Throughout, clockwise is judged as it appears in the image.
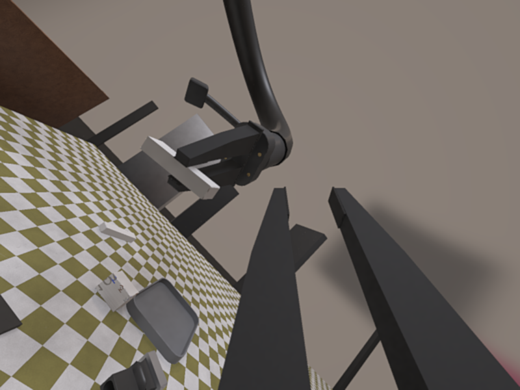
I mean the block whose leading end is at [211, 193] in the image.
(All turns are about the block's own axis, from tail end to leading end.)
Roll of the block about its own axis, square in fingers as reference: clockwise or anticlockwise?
Clockwise
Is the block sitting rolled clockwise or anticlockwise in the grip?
Clockwise
